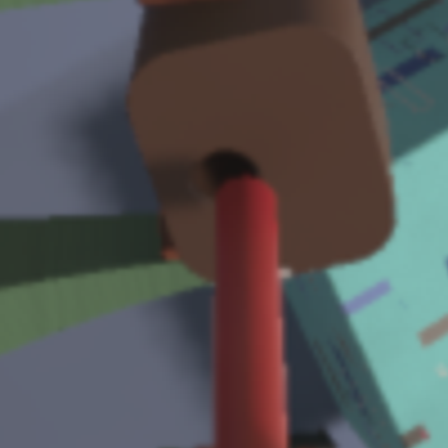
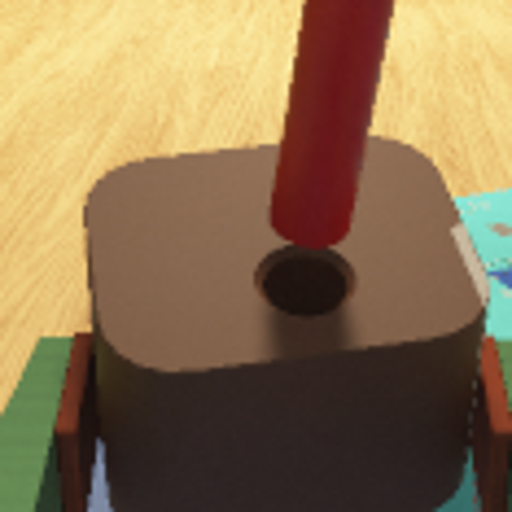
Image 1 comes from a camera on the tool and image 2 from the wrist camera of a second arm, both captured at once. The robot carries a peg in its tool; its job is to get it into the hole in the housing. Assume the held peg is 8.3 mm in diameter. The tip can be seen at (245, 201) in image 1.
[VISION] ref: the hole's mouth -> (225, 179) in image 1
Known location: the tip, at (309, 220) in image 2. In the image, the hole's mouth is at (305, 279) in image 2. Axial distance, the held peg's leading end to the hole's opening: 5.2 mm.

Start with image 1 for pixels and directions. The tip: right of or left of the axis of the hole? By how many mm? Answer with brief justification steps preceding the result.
Tip at (245, 201), hole at (225, 179)
Gap along the axis ≈ 5.2 mm
Pushed straight in, it lands at (246, 180)
Its miss has a component of 21.0 px right
Scale that way ≈ 7.18 px/mm
Offset = 21.0 / 7.18 = 2.9 mm
=> 2.9 mm right
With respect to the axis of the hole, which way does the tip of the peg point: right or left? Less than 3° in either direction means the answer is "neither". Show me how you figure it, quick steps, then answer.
Tip at (245, 201)
30 mm back along its center line: (248, 364)
If it were straight, that would be at (238, 344)
The difference has a component of 10.9 px right
At about 8.43 px/mm, that's 10.9 / 8.43 = 1.3 mm
Its tail end leans asin(1.3 / 30) = 2° that way, so its tip points left
=> neither
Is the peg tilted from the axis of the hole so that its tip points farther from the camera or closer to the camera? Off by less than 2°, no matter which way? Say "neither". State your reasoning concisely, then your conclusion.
If it were straight, the peg would be seen about 34° from end-on
It's seen about 40° from end-on
Its tail end leans 40 - 34 = 6° farther from the camera, so its tip points closer to the camera
=> Closer
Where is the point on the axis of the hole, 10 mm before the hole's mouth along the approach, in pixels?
(222, 220)
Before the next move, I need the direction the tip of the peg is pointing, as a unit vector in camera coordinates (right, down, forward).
[0.00, -0.58, 0.81]
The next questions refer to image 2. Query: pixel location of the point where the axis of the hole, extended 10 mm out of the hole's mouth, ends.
(308, 202)
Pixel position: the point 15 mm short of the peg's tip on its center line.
(331, 98)
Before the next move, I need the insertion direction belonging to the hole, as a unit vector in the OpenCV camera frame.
[-0.02, 0.85, 0.52]
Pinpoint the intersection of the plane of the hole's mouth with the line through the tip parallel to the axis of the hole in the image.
(307, 259)
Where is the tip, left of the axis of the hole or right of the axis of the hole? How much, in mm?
0.2 mm right
